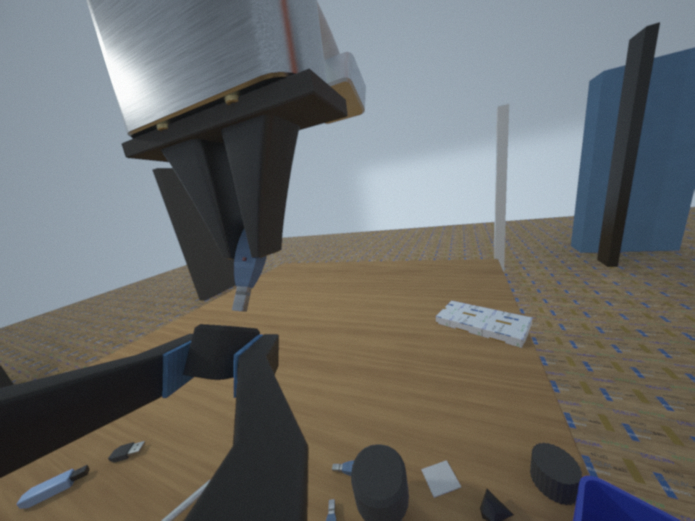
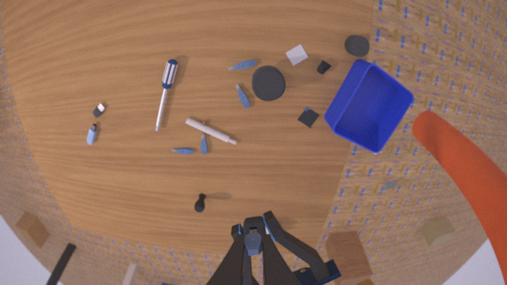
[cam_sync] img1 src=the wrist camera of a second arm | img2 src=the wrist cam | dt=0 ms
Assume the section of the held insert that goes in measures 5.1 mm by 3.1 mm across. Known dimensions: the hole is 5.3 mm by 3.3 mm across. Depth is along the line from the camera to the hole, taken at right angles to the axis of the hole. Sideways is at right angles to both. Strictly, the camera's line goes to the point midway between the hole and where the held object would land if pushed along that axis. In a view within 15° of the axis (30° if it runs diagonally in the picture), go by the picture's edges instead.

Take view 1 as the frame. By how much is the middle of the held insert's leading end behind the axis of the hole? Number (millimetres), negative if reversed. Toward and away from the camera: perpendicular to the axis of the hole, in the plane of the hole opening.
0
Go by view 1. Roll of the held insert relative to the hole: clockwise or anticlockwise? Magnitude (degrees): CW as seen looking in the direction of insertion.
Can't tell exactly from this view: probably between 14° clockwise and 19° anticlockwise. A closer look or another angle would help.
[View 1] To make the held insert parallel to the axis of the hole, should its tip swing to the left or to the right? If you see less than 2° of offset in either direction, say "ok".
ok
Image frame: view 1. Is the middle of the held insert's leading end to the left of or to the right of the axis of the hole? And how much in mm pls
0 mm
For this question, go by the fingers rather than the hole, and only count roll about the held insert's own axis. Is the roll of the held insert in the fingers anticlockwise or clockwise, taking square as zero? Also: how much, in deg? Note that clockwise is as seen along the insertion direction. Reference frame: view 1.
Unclear from this view: probably between 0° and 34° anticlockwise. A closer look or another angle would help.
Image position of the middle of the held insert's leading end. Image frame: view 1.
[239, 311]
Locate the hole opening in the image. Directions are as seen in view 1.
[236, 326]
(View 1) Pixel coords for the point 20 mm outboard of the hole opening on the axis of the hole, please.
[246, 275]
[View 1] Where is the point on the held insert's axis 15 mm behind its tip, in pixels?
[247, 273]
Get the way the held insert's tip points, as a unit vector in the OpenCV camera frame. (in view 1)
[-0.09, 0.96, -0.27]
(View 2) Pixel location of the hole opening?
[253, 229]
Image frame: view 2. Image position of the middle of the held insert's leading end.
[253, 231]
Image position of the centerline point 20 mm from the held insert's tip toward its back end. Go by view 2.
[253, 240]
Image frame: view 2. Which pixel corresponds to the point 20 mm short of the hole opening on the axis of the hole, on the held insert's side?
[253, 237]
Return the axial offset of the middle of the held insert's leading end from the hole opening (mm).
6
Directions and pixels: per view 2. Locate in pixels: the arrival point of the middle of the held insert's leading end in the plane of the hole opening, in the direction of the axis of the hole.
[253, 229]
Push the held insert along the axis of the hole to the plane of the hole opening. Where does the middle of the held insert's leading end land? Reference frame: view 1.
[236, 326]
